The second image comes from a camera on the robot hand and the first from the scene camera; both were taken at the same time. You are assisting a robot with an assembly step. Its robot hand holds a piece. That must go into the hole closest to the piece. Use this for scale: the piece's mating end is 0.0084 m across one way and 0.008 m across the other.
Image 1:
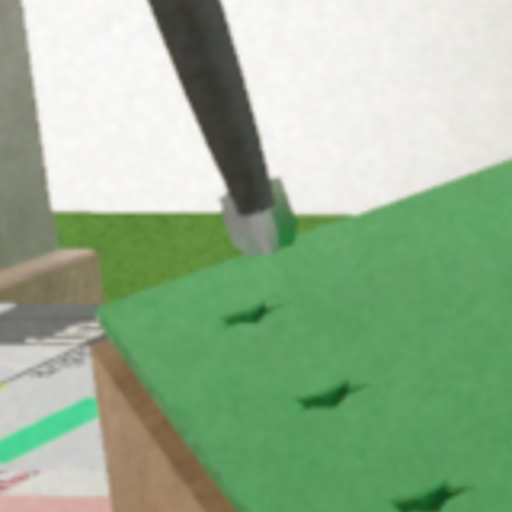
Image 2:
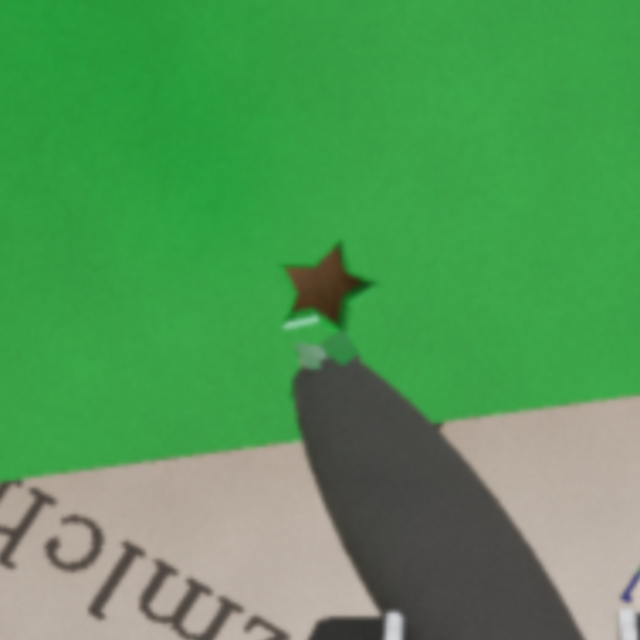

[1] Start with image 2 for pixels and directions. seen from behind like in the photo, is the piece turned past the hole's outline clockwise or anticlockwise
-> clockwise
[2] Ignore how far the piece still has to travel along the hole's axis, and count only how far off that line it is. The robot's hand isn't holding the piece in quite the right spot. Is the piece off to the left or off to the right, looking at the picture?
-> It's off to the left.
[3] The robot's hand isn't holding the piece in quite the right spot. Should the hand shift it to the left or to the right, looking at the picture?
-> It should shift it to the right.
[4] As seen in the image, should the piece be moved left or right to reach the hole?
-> Right
